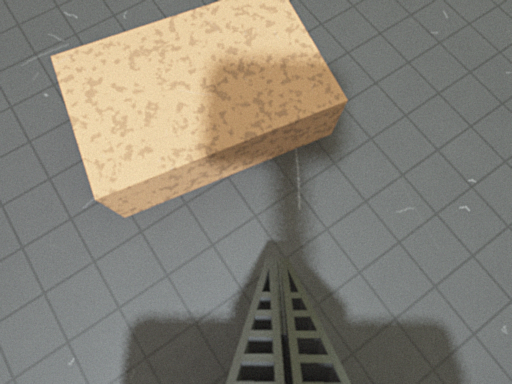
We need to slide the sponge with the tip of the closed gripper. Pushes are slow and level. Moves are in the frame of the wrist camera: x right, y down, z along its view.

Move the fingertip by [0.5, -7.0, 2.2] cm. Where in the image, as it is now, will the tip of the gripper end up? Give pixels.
[283, 114]

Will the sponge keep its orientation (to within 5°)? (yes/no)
no

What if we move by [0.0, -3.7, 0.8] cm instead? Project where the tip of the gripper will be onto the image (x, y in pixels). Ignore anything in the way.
[274, 184]

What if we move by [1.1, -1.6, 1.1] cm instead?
[298, 231]

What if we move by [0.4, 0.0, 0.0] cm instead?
[286, 274]
